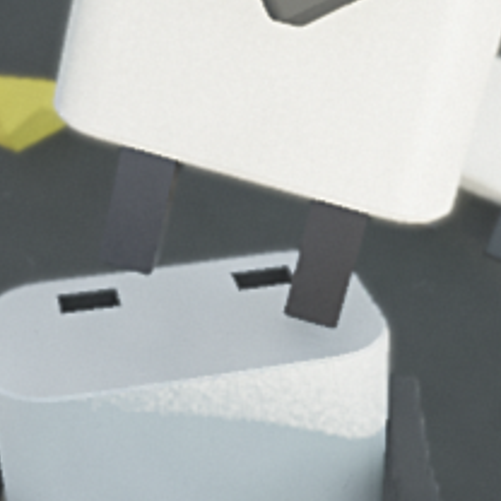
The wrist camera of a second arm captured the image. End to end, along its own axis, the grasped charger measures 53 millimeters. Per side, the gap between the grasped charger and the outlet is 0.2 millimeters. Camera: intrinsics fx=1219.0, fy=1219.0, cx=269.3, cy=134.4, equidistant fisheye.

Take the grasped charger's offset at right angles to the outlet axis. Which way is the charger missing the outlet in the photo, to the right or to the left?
It's missing it to the right.

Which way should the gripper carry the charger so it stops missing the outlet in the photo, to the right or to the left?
It should carry it to the left.

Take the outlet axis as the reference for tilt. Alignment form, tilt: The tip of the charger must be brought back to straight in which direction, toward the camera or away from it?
The tip must be brought back 2° away from the camera.

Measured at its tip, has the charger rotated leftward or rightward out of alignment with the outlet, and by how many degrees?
Leftward, 15°

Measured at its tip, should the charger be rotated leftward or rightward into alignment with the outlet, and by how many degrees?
Rightward, 15°

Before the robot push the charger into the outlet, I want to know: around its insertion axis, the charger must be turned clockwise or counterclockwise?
Counterclockwise

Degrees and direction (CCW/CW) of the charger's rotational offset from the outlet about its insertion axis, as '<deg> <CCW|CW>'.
23 CW

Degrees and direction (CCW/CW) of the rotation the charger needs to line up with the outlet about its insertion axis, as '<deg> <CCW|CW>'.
23 CCW

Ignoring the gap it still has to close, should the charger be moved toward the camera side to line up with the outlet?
No

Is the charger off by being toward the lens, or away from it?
Toward the lens, 9 mm.
